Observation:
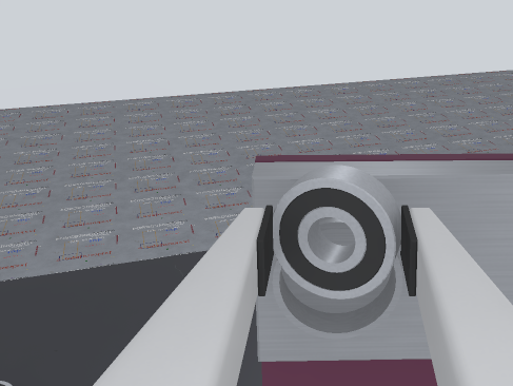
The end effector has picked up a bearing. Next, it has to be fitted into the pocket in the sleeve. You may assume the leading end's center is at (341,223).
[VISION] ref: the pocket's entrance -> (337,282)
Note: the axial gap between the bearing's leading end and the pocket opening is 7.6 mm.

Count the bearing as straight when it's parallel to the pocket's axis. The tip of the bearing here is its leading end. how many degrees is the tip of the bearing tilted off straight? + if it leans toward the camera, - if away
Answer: -2.1°
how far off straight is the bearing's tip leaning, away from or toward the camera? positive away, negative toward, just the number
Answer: +2.1°
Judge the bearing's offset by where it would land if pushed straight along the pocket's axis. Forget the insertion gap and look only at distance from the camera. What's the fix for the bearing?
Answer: Move it away from the camera.
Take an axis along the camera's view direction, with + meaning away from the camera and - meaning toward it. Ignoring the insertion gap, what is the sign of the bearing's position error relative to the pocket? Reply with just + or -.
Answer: -
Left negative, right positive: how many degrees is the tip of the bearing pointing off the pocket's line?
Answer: 16.6°
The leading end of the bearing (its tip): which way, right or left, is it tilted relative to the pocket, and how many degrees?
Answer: Right, 16.6°
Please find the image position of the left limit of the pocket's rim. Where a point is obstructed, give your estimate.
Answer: (279,285)
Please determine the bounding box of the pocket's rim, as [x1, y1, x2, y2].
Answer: [279, 228, 395, 332]
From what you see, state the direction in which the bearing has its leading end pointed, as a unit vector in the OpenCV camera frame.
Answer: [0.26, -0.23, 0.94]
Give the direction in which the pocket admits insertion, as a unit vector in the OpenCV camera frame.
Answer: [-0.03, -0.25, 0.97]
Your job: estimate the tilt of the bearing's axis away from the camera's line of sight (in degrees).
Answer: 28.2 degrees
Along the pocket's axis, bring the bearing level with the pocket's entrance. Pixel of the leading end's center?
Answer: (340,211)
